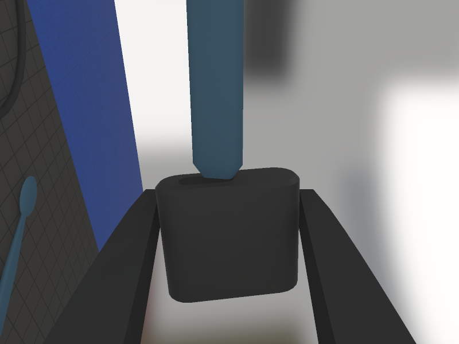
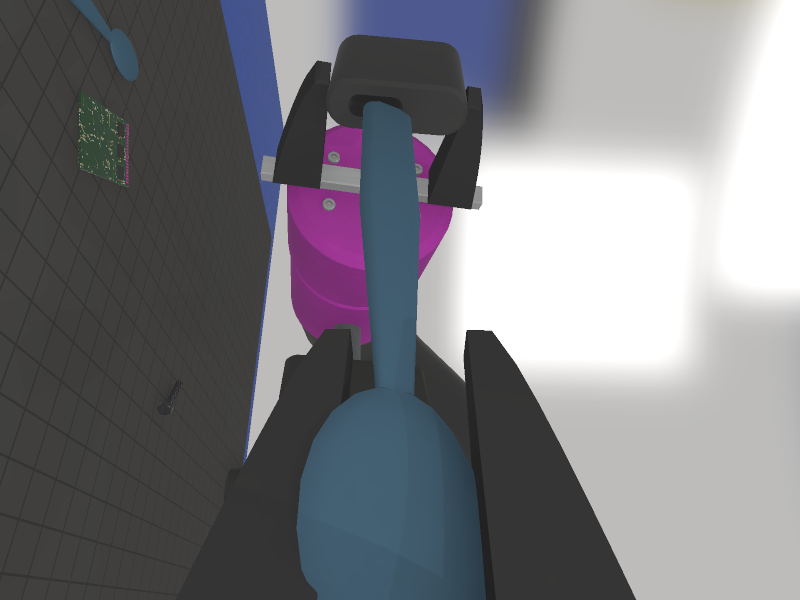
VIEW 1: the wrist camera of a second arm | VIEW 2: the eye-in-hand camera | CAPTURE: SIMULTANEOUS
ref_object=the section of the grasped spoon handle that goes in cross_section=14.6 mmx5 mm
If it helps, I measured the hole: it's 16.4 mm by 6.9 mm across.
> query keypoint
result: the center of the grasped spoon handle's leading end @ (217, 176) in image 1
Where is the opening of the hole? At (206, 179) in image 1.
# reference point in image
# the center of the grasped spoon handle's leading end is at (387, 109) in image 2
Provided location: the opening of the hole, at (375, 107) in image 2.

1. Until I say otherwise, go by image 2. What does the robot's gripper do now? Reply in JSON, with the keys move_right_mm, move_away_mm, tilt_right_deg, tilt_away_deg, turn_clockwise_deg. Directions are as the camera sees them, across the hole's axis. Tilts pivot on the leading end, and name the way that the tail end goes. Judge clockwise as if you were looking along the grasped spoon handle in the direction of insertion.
{"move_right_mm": -3.4, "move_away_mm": -0.1, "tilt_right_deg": -3, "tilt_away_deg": 1, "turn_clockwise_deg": -18}

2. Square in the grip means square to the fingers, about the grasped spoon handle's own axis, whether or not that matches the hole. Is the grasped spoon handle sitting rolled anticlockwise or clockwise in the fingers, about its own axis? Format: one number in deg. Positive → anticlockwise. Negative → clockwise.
-23

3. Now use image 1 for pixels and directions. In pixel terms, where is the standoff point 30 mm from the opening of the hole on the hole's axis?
(197, 71)

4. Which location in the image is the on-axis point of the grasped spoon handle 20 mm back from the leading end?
(216, 107)

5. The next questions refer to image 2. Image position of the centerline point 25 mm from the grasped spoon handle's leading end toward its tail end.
(388, 152)

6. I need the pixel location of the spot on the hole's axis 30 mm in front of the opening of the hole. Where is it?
(370, 159)

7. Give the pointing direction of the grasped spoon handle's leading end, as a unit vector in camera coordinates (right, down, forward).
[-0.03, -0.69, 0.72]

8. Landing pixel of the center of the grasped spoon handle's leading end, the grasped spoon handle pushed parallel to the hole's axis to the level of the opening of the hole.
(387, 108)

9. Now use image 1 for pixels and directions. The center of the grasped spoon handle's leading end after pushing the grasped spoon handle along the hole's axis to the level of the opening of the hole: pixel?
(217, 178)
